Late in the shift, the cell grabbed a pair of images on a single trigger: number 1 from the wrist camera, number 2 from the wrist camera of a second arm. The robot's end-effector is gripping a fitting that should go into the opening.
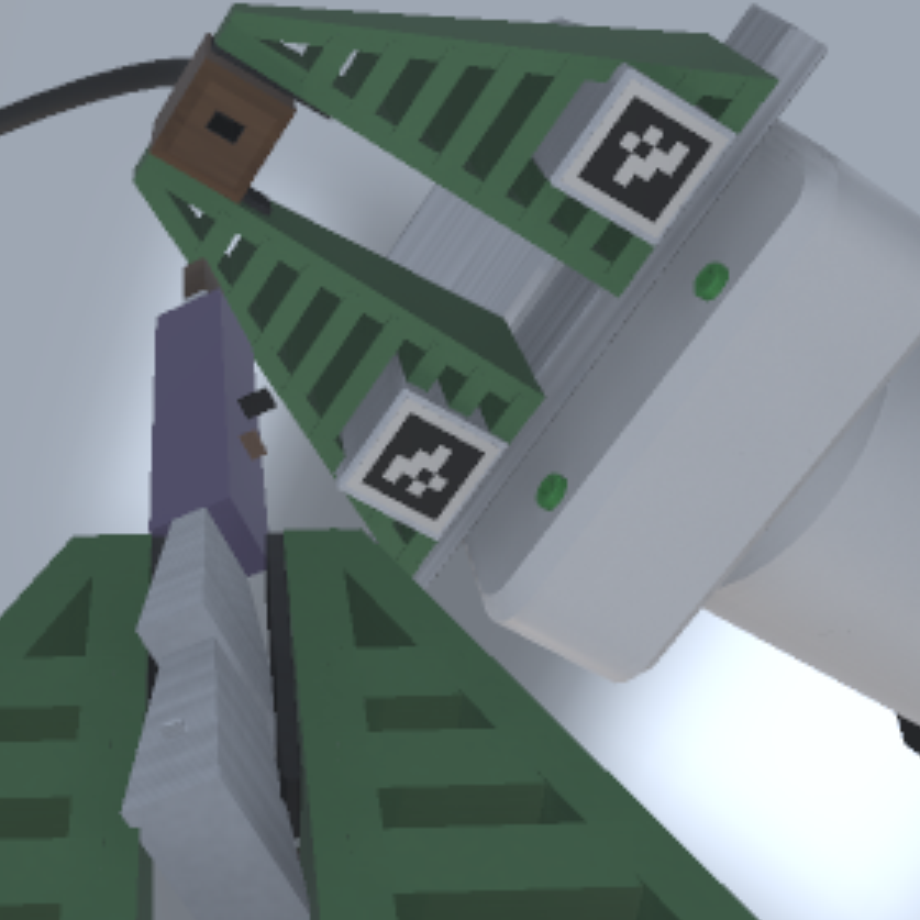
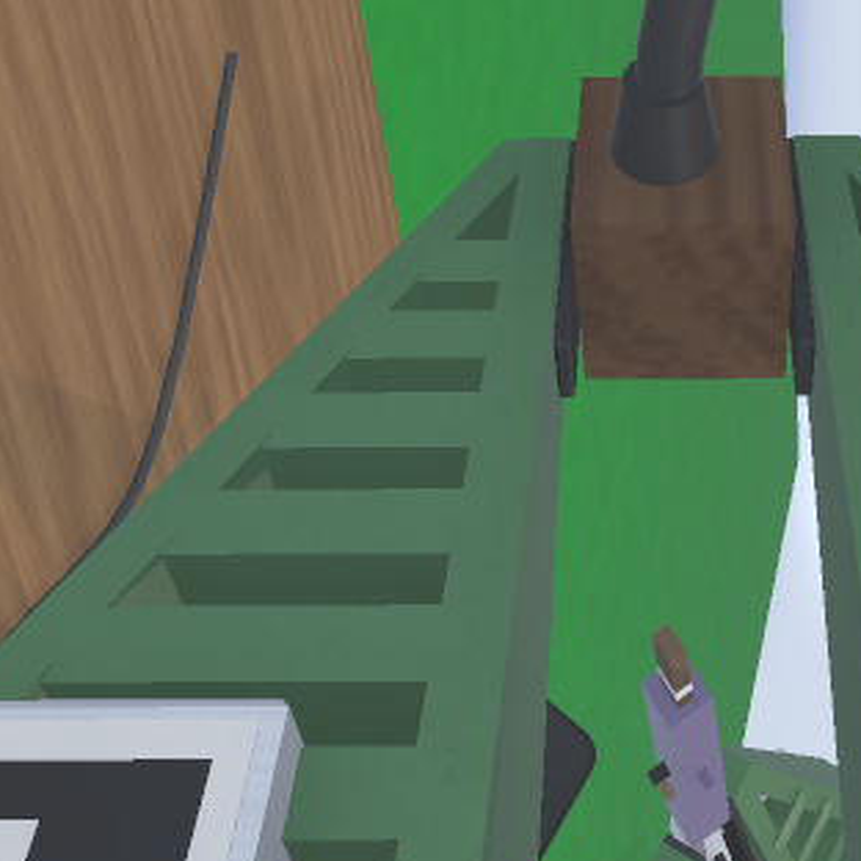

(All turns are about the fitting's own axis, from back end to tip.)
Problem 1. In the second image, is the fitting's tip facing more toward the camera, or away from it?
toward
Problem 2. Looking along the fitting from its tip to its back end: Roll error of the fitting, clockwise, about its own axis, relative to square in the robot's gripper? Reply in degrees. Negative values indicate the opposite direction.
25
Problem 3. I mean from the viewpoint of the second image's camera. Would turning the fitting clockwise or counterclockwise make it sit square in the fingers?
counterclockwise
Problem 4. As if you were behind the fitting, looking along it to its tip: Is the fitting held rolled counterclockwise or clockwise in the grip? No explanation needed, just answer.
counterclockwise
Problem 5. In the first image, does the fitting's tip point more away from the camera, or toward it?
away
